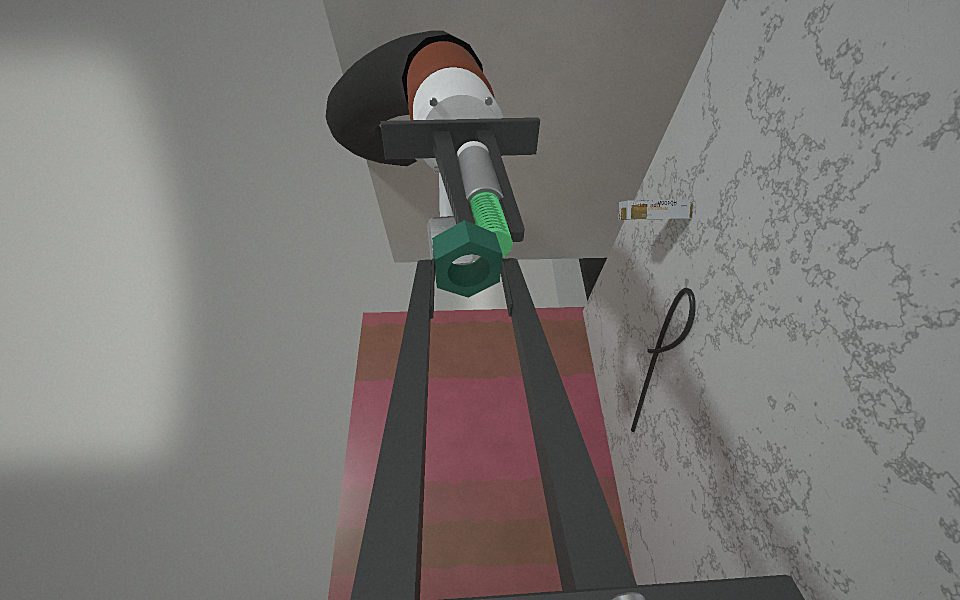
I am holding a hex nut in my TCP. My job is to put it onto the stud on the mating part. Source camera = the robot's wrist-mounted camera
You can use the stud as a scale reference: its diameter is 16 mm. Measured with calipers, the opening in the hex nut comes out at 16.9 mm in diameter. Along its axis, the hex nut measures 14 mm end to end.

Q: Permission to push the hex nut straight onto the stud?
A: Not yet. Tilt the hex nut's tail end 2.9° left and 5.5° toward the camera, pivoting on its leading end. Move the hex nut 13 mm right and 2 mm away from the camera. Then push it straight on.
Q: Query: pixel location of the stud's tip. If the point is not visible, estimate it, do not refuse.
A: (494, 246)
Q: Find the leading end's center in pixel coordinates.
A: (463, 249)
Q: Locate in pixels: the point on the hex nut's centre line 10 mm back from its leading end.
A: (467, 265)
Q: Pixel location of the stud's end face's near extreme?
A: (492, 231)
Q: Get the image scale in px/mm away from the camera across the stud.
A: 2.0
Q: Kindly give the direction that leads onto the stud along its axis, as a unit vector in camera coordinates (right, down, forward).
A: [-0.11, -0.66, 0.75]
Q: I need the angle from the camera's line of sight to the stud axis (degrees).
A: 34.8°
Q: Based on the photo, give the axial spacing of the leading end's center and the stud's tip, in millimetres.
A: 2 mm
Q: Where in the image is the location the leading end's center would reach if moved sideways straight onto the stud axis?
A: (495, 248)
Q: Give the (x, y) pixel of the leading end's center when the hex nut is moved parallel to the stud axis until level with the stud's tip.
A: (463, 247)
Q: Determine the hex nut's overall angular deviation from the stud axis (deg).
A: 6.2°
